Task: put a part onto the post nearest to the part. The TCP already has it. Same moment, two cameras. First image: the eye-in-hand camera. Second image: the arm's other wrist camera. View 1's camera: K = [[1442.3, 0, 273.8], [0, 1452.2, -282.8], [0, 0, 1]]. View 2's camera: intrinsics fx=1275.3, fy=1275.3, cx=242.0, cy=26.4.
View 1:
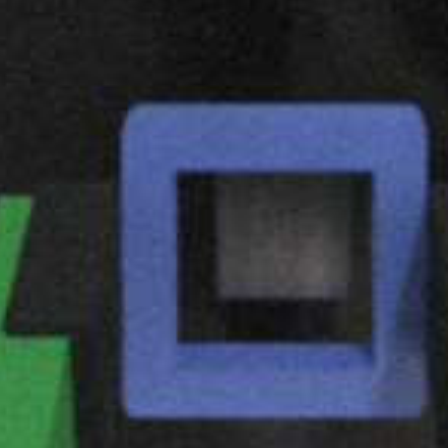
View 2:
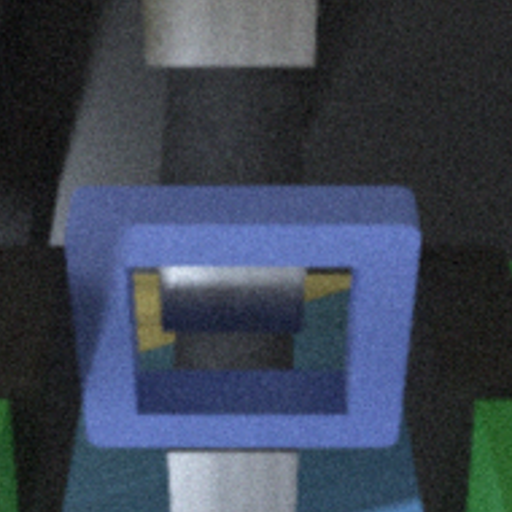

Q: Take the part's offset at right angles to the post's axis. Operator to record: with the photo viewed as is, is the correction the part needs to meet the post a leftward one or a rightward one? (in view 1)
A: Rightward

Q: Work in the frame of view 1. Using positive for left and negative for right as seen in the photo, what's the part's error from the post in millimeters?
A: +1 mm
